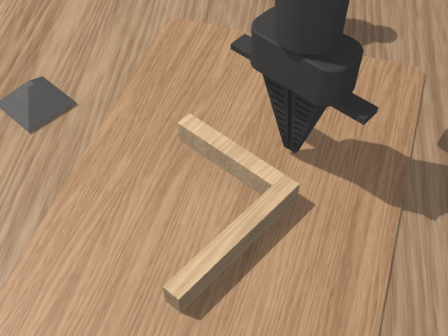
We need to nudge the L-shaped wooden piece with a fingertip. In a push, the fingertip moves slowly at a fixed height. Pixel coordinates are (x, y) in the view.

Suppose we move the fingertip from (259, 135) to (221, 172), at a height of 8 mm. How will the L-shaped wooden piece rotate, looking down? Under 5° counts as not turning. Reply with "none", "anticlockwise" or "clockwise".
anticlockwise
